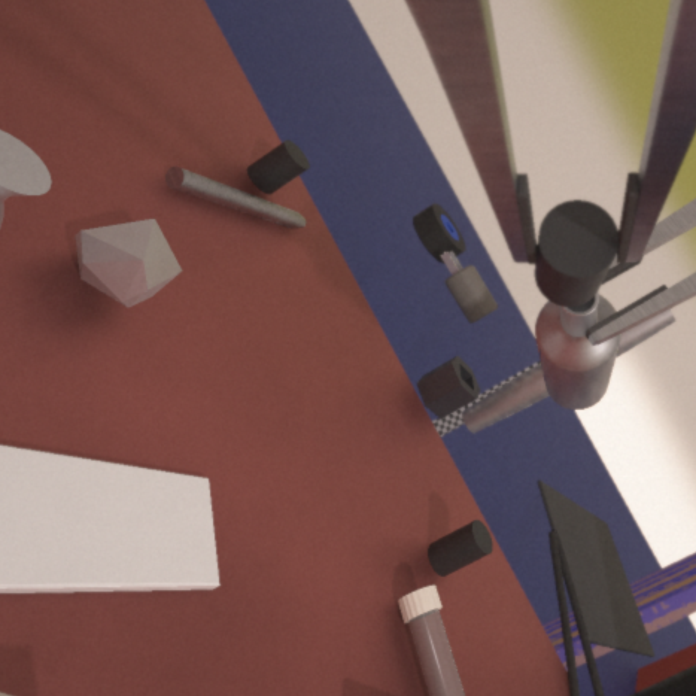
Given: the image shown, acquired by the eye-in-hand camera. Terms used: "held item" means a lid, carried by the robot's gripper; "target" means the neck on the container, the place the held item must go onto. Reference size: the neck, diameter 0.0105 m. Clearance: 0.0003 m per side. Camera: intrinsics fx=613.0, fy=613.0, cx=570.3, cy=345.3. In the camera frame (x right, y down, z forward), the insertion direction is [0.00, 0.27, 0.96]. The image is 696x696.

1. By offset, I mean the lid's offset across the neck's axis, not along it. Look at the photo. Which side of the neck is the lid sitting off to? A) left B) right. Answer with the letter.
A
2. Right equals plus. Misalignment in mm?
-3 mm
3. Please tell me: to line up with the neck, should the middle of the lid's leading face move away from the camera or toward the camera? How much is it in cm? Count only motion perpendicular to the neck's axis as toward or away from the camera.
0.0 cm
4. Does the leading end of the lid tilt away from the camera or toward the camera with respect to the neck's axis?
Away
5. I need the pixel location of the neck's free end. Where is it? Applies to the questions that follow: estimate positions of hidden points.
[579, 297]
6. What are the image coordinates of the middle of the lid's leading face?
[568, 274]
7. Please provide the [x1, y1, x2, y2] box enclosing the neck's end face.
[559, 278, 599, 315]
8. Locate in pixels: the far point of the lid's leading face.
[568, 241]
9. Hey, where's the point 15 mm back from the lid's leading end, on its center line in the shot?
[574, 253]
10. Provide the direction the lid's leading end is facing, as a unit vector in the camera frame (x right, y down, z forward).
[-0.09, 0.18, 0.98]
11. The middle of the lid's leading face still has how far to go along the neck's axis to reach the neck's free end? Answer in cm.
1.7 cm
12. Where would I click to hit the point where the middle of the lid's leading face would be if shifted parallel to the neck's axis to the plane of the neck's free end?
[568, 298]
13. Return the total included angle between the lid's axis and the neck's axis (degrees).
8
